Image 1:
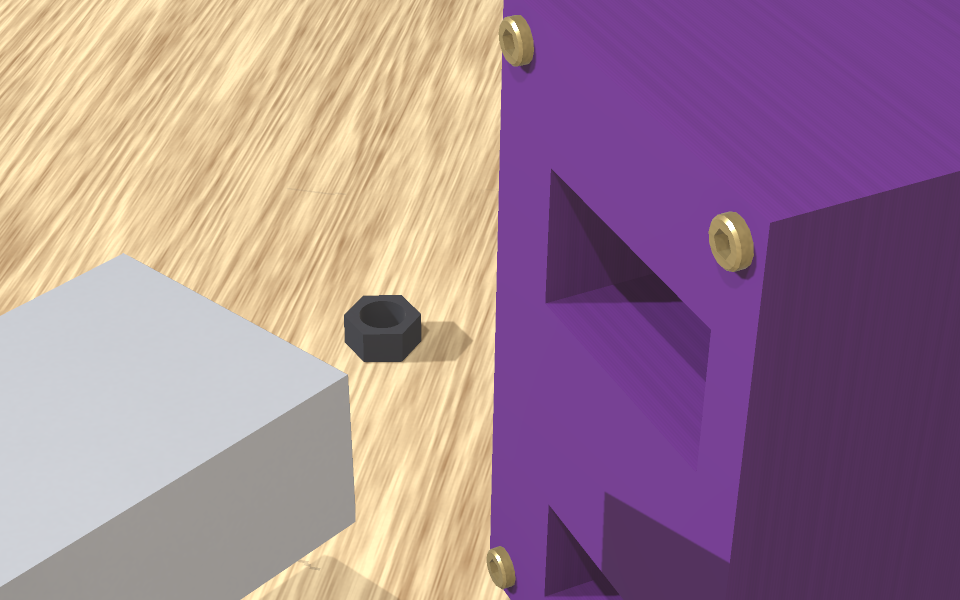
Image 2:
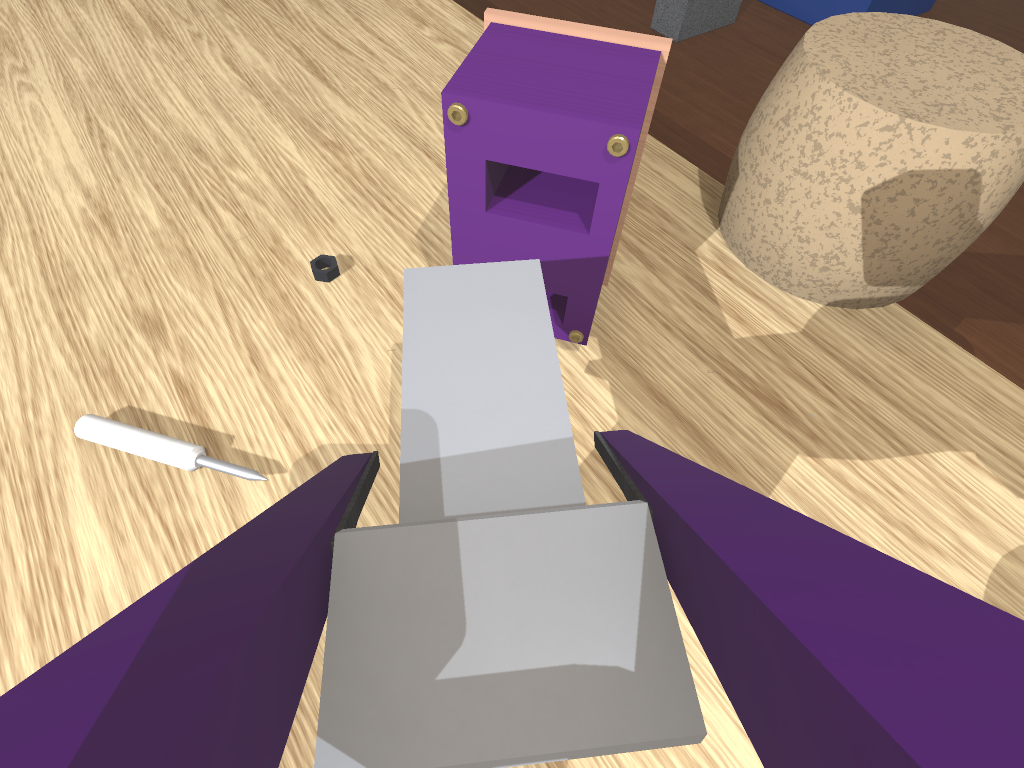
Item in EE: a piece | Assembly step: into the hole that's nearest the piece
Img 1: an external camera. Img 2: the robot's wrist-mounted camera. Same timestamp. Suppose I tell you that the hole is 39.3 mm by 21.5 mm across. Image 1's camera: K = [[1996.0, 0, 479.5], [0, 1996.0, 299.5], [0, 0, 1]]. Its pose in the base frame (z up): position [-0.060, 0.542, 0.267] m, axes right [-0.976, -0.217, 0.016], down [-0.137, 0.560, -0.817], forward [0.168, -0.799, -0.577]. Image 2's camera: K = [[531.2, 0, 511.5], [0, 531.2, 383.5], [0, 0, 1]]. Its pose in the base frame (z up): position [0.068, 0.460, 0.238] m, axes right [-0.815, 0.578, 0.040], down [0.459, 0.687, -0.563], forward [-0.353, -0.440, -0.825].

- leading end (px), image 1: (244, 380)
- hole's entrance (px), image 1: (621, 315)
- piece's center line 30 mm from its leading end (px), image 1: (43, 498)
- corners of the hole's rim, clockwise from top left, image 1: (550, 168), (711, 329), (696, 472), (545, 303)
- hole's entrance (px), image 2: (539, 198)
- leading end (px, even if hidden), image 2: (474, 287)
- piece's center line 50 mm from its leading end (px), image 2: (486, 429)
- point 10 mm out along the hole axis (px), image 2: (531, 216)
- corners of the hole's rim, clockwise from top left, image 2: (485, 159), (599, 183), (589, 235), (485, 212)
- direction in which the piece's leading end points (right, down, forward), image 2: [-0.10, -0.82, 0.57]
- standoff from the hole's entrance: 47.2 mm
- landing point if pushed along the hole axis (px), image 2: (515, 195)
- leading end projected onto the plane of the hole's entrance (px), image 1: (588, 285)
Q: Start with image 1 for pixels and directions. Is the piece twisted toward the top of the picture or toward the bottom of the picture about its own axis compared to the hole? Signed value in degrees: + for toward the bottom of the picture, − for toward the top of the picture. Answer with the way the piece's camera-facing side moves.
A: -3
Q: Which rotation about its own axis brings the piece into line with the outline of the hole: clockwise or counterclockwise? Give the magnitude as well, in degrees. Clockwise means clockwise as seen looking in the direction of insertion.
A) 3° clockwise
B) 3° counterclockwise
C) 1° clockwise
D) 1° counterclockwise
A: A
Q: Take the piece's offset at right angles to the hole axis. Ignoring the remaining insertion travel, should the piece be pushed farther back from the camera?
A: No.
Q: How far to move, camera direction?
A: 7.0 mm toward the camera.
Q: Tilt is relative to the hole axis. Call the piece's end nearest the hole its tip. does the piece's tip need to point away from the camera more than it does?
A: no
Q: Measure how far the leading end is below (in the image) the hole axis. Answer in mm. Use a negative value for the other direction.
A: -4.9
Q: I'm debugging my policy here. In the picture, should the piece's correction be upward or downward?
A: Downward
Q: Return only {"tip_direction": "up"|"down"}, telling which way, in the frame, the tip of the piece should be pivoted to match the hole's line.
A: {"tip_direction": "down"}
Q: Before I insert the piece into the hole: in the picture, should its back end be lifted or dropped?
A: Lifted
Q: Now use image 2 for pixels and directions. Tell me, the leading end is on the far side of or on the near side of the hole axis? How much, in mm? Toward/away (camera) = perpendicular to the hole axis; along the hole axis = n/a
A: far side, 3.0 mm
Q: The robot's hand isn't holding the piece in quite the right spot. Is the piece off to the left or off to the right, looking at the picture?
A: It's off to the left.
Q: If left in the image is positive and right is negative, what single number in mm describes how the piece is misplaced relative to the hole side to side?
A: +8.0 mm
